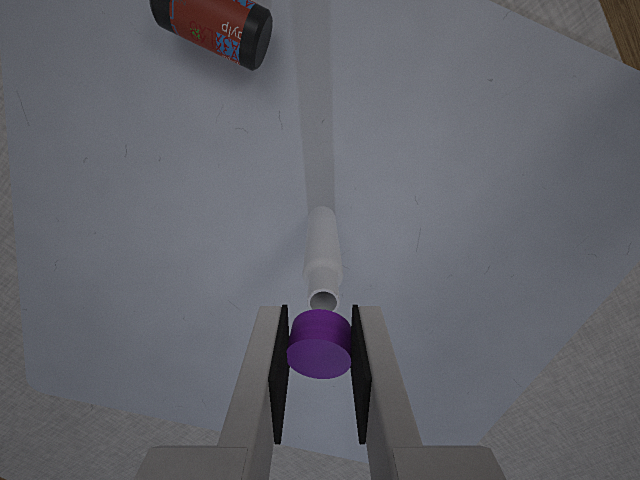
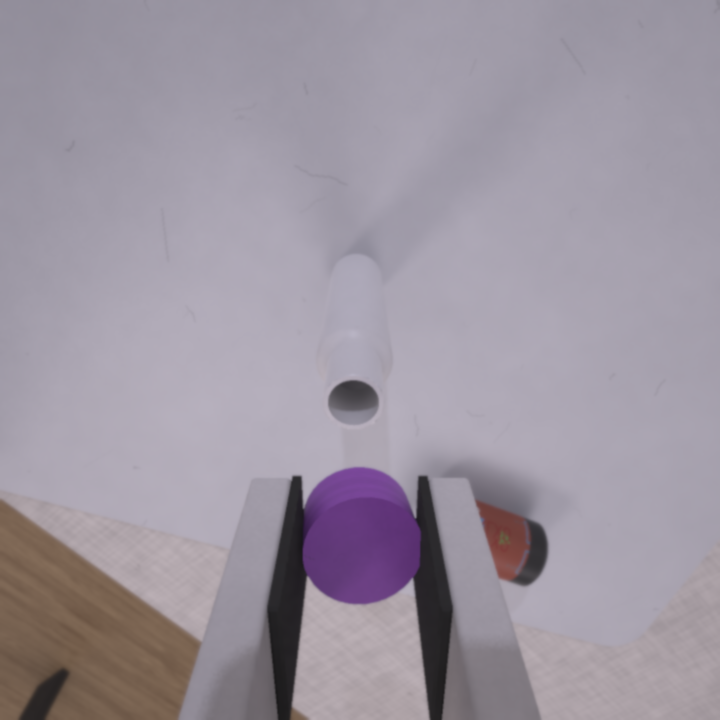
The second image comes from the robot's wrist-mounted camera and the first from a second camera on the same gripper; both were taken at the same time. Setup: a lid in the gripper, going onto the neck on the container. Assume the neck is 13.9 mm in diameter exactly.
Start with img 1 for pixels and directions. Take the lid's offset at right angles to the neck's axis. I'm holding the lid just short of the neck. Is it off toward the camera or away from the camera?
It's off toward the camera.
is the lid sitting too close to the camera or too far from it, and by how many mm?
too close to the camera, 8.8 mm
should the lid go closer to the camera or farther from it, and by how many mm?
farther from the camera, 8.8 mm
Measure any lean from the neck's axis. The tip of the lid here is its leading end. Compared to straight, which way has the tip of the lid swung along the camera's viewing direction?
Toward the camera
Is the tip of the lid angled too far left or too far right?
Too far right
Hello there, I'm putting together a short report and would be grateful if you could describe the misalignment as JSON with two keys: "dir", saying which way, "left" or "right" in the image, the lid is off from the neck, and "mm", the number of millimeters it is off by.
{"dir": "left", "mm": 0.7}
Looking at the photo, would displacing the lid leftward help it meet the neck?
No
